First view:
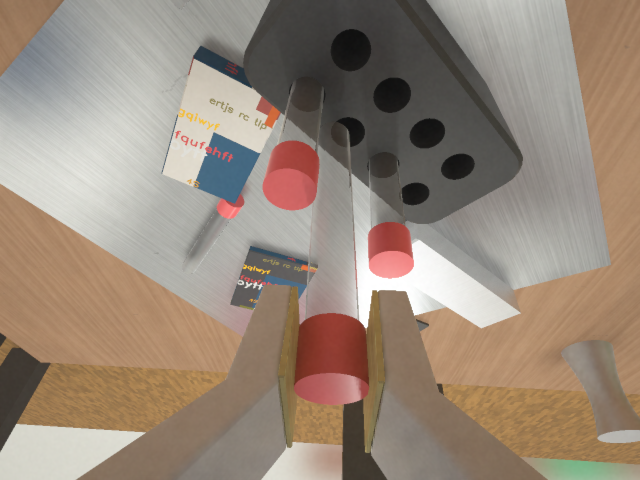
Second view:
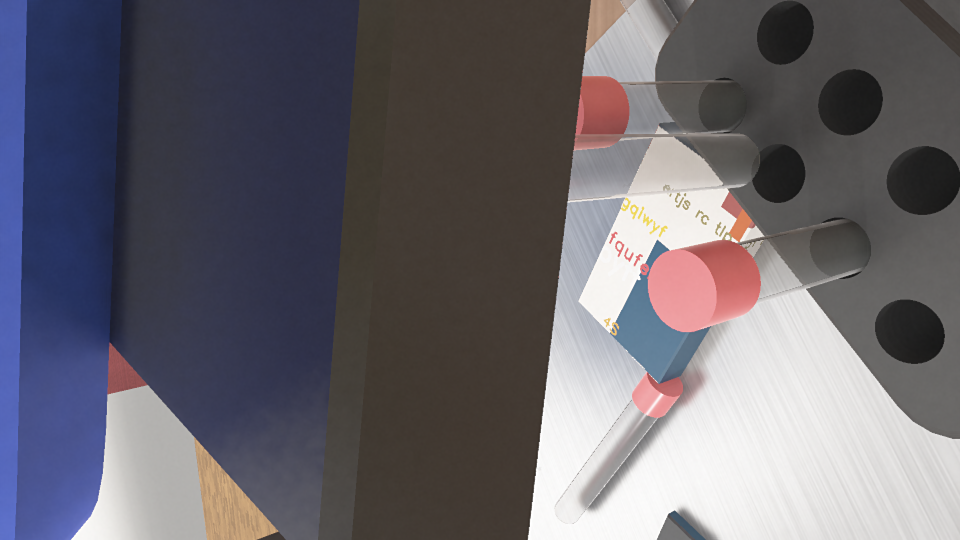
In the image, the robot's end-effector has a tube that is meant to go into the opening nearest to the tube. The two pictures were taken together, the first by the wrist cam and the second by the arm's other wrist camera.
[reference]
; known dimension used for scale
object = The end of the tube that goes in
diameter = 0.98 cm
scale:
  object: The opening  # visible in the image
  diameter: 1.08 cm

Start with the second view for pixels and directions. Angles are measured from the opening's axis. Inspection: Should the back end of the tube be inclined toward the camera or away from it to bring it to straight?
The back end should be inclined 2.6° away from the camera.
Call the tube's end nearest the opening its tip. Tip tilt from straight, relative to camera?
2.6° away from the camera.
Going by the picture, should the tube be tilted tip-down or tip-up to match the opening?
tip-up
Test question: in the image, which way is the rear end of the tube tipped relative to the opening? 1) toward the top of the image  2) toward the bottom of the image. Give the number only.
1
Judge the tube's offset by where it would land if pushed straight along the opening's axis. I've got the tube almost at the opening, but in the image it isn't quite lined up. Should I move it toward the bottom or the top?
bottom
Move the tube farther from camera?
No
